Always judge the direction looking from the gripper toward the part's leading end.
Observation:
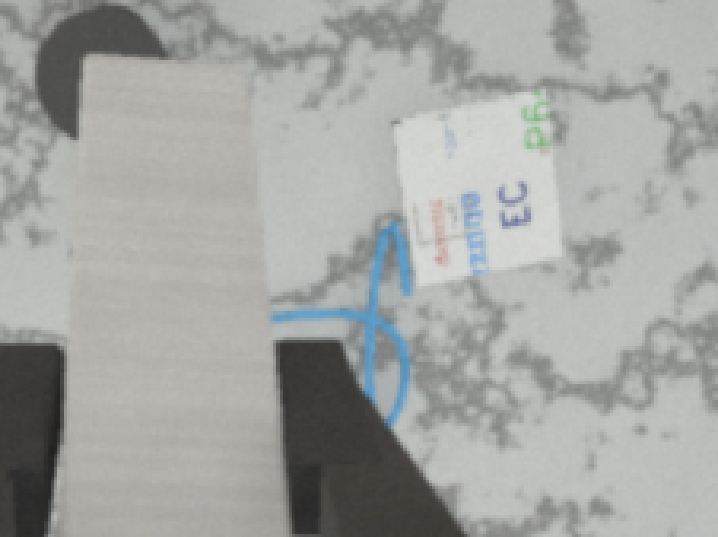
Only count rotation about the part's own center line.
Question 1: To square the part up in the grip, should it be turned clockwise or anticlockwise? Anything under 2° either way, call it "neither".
anticlockwise
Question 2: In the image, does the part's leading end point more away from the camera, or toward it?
away
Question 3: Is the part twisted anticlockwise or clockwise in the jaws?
clockwise
